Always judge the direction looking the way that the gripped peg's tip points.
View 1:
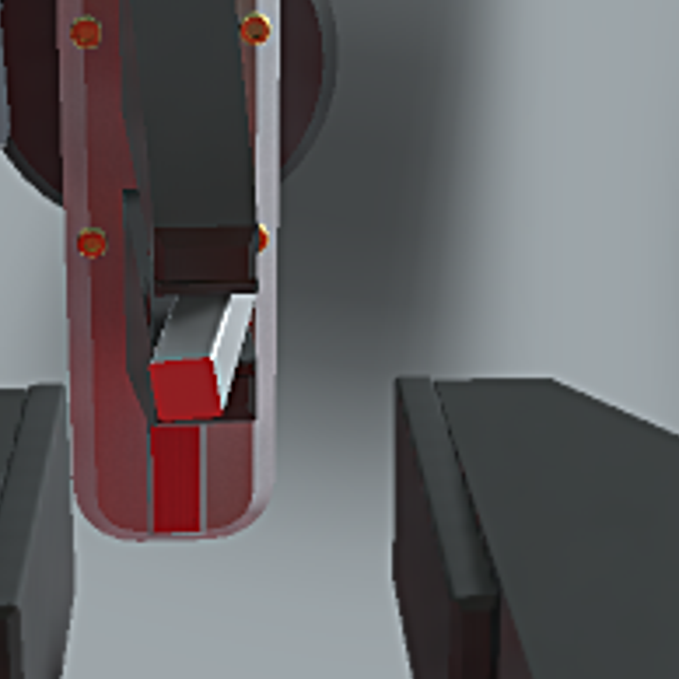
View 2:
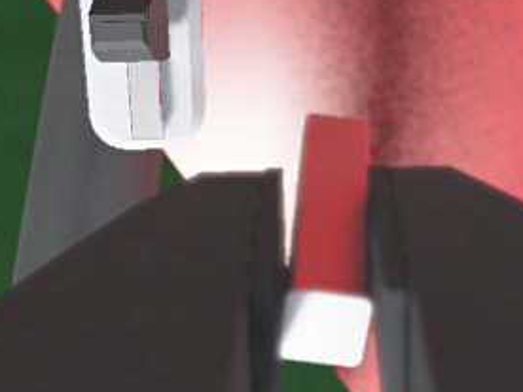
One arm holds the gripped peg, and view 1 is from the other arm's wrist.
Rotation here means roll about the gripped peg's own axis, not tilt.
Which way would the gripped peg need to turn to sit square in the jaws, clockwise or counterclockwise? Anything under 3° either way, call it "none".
counterclockwise

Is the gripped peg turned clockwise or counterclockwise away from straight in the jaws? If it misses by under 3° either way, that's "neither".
clockwise

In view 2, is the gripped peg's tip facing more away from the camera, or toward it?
away
